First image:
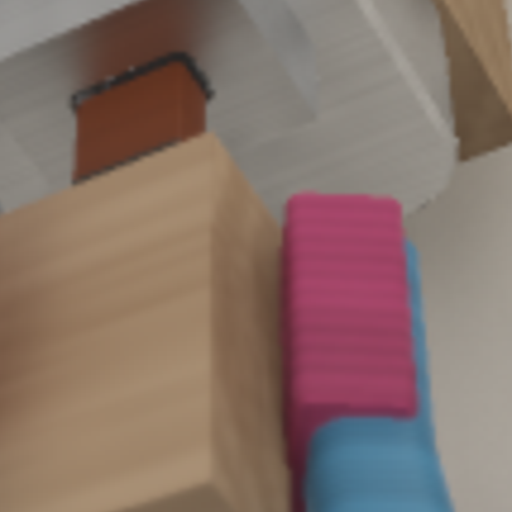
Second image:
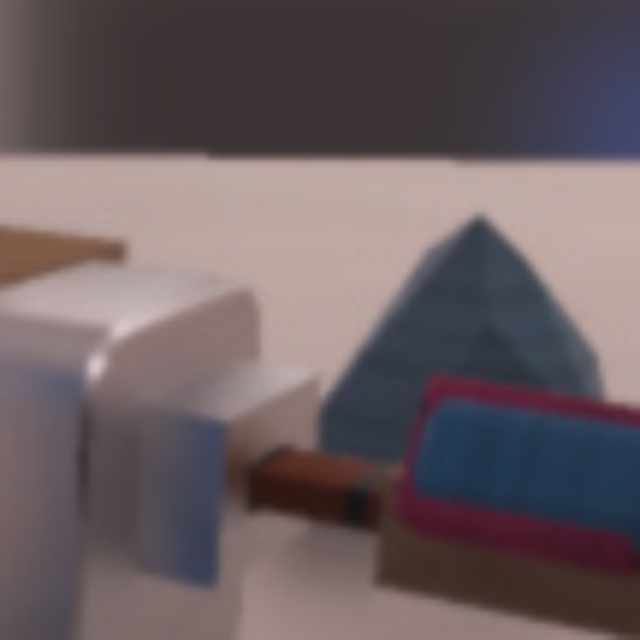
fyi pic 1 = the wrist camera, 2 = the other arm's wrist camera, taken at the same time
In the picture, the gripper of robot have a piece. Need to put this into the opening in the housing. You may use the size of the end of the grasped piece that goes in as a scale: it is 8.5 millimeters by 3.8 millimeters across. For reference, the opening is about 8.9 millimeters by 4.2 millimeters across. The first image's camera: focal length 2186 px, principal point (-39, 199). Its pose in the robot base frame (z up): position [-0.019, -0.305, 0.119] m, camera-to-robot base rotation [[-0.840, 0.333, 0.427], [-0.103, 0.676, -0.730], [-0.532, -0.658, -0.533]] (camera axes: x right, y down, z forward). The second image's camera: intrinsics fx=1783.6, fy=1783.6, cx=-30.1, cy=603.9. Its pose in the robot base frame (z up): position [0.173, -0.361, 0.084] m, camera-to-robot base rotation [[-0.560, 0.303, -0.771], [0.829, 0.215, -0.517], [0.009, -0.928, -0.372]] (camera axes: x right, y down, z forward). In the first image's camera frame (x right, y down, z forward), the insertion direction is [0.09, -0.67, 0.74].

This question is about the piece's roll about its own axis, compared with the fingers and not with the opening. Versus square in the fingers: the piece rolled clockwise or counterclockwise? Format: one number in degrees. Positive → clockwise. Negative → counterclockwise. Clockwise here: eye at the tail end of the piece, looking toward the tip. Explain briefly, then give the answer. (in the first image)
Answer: Across its tip, its midline runs from (91, 119) to (192, 77)
Square in the fingers, that would run from (83, 96) to (199, 101)
So it's rolled about 31° counterclockwise
Answer: -31
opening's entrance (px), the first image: (141, 97)
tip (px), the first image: (141, 99)
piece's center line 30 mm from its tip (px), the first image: (127, 415)
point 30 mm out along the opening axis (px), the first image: (126, 414)
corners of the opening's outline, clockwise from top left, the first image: (71, 100), (183, 53), (212, 94), (101, 140)
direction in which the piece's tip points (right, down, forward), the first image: [0.09, -0.67, 0.74]
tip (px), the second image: (272, 478)
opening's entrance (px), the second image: (271, 477)
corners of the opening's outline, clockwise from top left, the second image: (251, 467), (293, 443), (289, 487), (248, 513)
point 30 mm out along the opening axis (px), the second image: (616, 543)
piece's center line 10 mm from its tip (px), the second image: (380, 498)
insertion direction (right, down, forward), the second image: [-0.84, -0.21, 0.50]
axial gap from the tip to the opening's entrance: 0.2 mm
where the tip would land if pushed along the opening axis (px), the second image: (271, 477)
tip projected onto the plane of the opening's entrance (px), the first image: (141, 97)
